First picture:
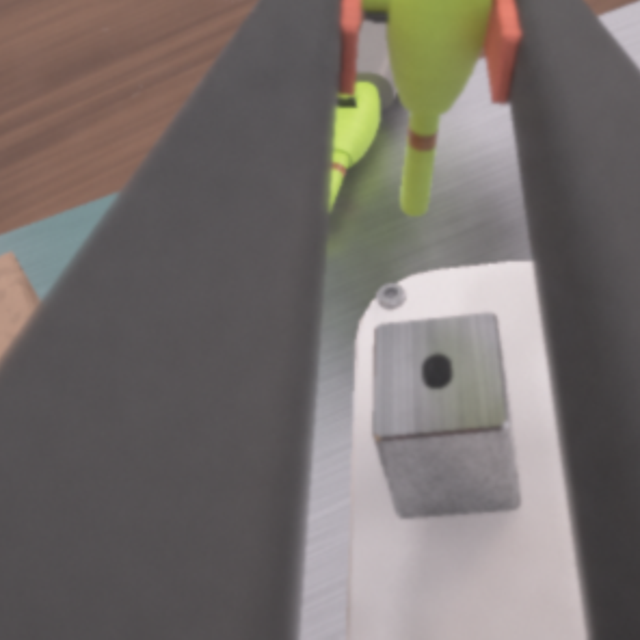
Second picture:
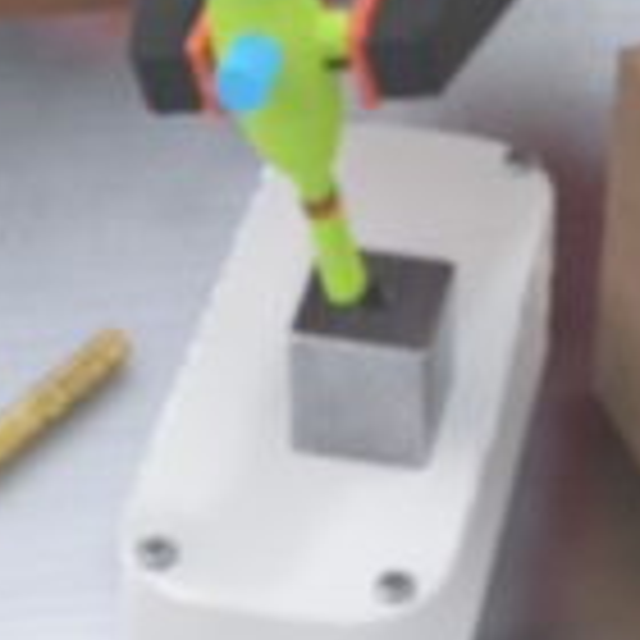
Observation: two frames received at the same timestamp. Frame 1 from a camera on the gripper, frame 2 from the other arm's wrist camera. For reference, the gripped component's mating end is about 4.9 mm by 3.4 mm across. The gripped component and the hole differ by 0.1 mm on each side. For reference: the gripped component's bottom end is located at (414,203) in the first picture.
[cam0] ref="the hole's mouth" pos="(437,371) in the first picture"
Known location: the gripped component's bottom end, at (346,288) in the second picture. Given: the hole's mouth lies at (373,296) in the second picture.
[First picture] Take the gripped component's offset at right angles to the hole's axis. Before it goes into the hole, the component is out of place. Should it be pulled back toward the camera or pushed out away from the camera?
Pulled back
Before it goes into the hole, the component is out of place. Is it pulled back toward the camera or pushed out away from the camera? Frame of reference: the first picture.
Pushed out
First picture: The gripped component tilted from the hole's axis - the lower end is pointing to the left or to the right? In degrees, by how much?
Left, 14 degrees
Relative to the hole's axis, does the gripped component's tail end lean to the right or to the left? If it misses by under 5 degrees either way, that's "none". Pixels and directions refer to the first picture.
Right
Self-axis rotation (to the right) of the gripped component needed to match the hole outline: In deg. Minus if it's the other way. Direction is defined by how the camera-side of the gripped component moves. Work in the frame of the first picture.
0
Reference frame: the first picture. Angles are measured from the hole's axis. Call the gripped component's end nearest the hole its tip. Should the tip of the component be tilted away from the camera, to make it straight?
No
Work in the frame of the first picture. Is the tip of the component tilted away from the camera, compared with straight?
Yes
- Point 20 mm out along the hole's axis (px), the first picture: (411,252)
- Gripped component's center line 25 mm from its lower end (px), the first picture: (435,29)
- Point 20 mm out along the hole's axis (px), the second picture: (374,145)
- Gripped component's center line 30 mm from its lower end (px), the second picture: (269,33)
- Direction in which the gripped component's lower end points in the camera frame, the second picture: [0.15, 0.75, 0.64]
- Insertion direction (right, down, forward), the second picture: [-0.09, 0.74, 0.67]
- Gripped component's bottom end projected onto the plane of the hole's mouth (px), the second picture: (347,386)
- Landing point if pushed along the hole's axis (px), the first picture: (429,276)
